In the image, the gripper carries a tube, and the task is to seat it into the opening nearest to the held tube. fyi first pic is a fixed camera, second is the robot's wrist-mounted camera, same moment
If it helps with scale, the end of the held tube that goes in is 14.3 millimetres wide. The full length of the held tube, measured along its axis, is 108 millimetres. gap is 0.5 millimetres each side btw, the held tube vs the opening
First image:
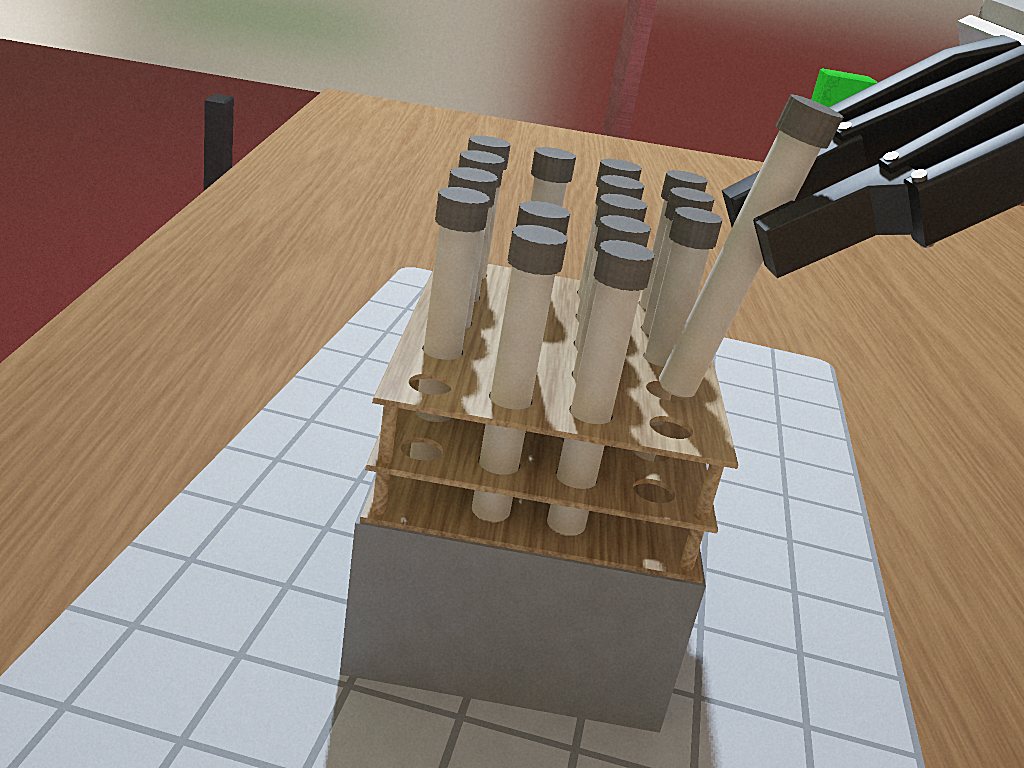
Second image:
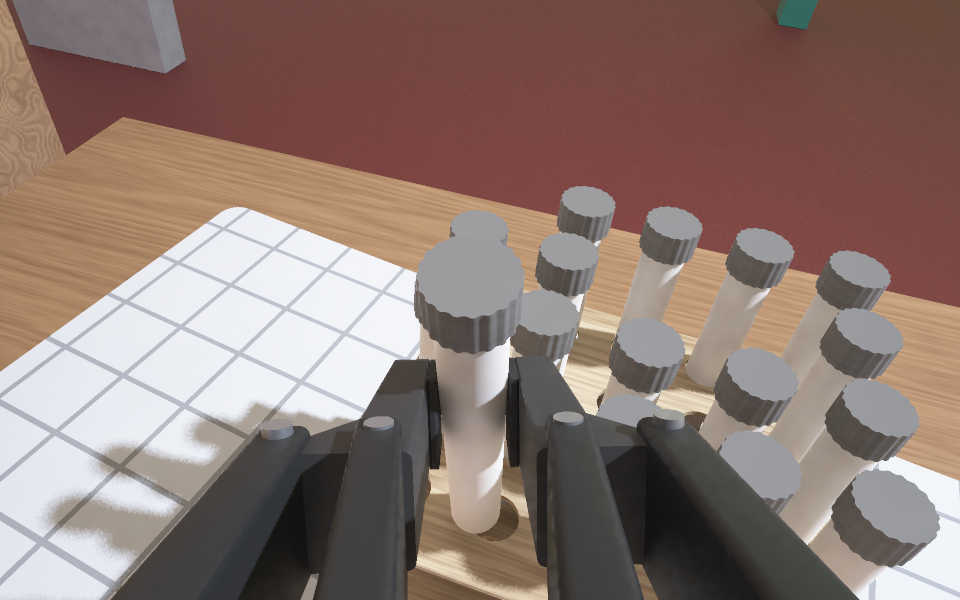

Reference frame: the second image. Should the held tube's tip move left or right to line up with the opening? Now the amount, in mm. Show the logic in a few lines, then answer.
Tip at (475, 510), opening at (493, 516)
Gap along the axis ≈ 4.2 mm
Pushed straight in, it lands at (474, 517)
Its miss has a component of 18.6 px left
Scale that way ≈ 3.38 px/mm
Offset = 18.6 / 3.38 = 5.5 mm
So: right, 5.5 mm
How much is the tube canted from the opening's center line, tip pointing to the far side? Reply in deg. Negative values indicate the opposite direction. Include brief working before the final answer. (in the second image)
If it were straight, the tube would be seen about 30° from end-on
It's seen about 20° from end-on
Its rear end leans 30 - 20 = 10° to the near side, so its tip points to the far side
So: 10
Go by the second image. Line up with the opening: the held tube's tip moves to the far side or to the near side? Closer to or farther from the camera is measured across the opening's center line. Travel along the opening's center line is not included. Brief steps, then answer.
The second image: tip at (475, 510), opening at (493, 516)
The first image: tip at (675, 388), opening at (666, 390)
Let g be the gap along the axis, d the offset away from the second image's camera, and s the offset to the right in the second image
s ≈ -5.5 mm
In the second image it looks 0.8 mm out along the axis: 0.49 g + 0.87 d + 0.02 s = 0.8
In the first image it looks 1.7 mm out along the axis: 0.9 g - 0.14 d + 0.4 s = 1.7
Solving: g = 4.1 mm, d = -1.3 mm
So: far side
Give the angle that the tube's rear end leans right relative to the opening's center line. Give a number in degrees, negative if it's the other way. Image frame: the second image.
-3
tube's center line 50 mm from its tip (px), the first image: (735, 267)
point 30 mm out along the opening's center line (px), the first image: (685, 317)
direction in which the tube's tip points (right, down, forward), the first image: [-0.33, 0.82, 0.47]
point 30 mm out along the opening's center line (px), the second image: (503, 459)
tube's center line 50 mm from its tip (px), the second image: (473, 432)
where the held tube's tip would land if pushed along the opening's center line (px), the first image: (673, 398)
